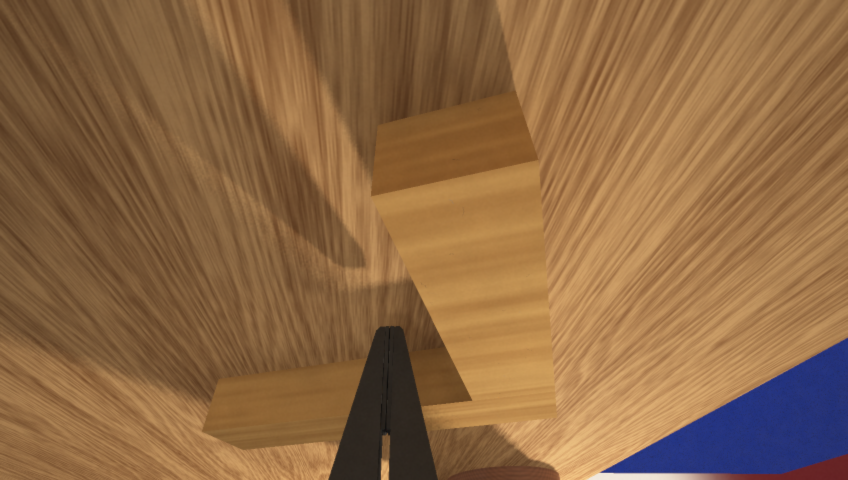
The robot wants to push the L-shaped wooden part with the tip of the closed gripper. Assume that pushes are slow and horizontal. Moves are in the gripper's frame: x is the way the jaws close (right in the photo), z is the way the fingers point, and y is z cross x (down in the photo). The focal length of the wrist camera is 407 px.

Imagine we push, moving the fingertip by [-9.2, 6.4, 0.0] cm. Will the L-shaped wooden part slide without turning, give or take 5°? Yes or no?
Yes
